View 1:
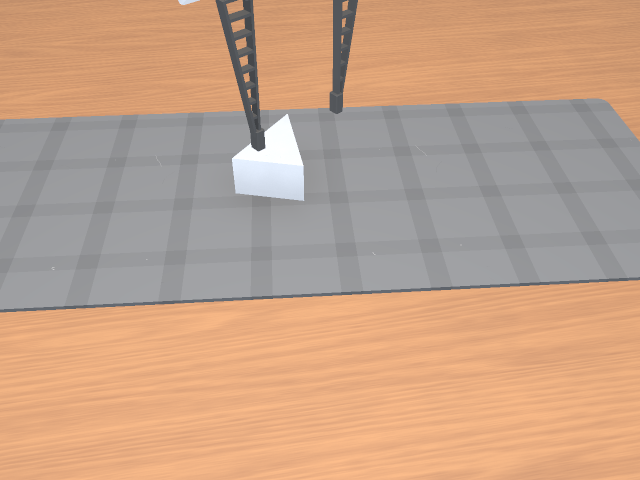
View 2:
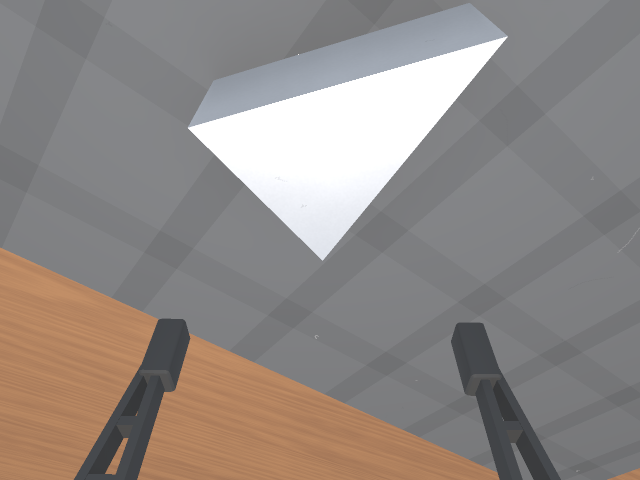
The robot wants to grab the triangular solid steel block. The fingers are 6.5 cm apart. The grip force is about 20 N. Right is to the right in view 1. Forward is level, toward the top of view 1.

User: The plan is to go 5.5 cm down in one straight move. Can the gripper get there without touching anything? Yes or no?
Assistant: Yes
